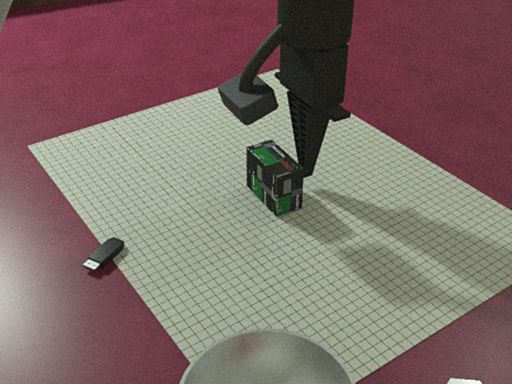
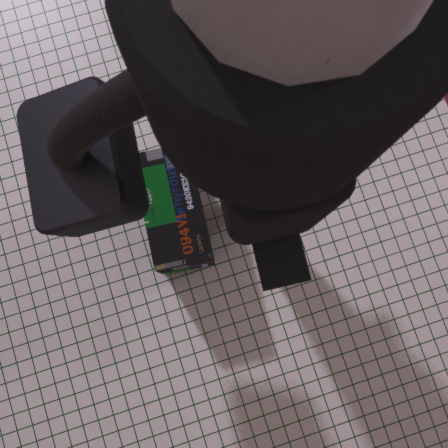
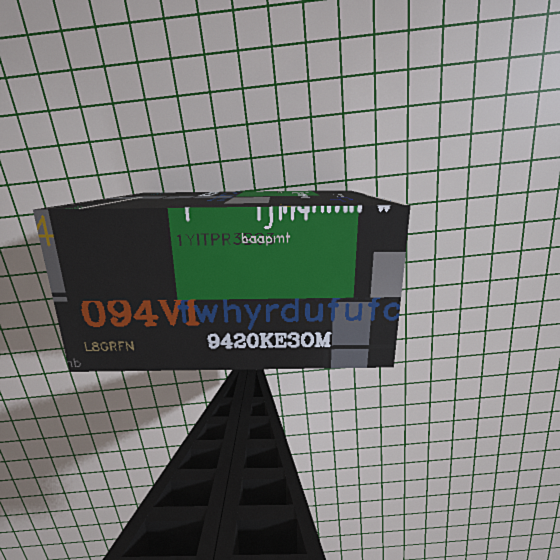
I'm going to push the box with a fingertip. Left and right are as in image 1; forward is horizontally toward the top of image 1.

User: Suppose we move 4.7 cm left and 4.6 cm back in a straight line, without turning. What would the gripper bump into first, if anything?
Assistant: The box
